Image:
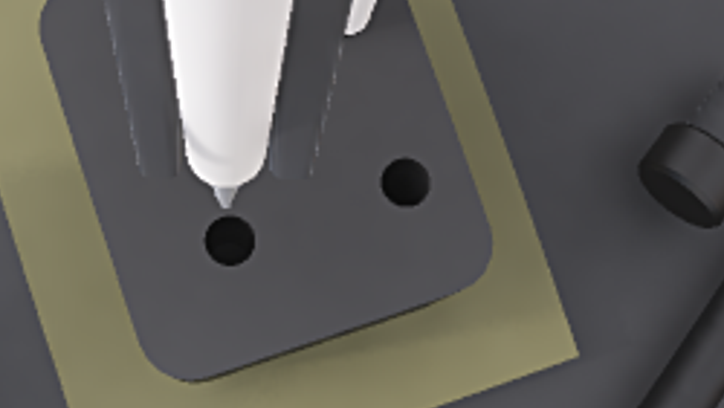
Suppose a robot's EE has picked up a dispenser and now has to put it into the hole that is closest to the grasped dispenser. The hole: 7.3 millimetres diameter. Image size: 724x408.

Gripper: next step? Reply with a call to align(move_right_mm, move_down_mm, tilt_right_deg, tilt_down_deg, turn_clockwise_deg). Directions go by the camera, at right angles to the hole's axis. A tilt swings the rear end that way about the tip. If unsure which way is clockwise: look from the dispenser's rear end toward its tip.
align(0.7, 0.2, 0, 0, 0)
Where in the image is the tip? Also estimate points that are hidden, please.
(225, 204)
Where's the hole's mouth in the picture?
(230, 240)
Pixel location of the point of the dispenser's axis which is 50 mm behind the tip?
(226, 110)
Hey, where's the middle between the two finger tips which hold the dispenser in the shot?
(226, 121)
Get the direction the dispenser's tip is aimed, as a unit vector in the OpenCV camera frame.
[-0.02, 0.07, 1.00]
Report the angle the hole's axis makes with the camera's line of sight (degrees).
7°
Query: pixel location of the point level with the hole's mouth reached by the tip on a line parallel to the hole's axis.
(225, 239)
